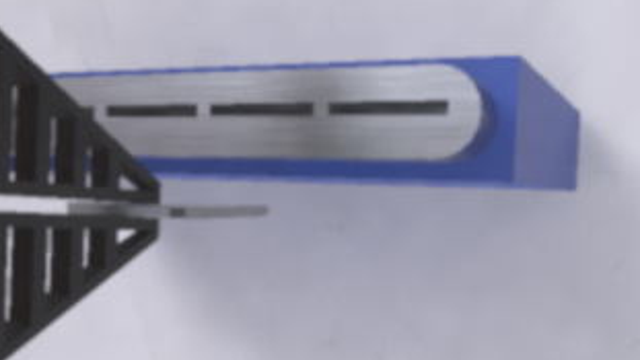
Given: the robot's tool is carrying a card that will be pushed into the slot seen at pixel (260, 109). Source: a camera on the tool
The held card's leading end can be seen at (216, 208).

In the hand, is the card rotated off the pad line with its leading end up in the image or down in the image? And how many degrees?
up, 2°
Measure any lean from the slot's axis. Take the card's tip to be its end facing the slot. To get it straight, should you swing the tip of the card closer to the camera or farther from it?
closer
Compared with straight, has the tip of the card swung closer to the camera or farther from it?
farther
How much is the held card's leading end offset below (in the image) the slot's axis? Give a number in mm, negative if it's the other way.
21
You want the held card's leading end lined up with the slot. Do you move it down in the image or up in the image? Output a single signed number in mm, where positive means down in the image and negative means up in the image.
-21
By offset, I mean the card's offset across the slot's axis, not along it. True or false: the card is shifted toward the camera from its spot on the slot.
False
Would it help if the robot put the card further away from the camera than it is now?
No
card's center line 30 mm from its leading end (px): (131, 210)
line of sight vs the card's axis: 29°
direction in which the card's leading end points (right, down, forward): [0.33, -0.06, 0.94]
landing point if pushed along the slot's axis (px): (225, 208)
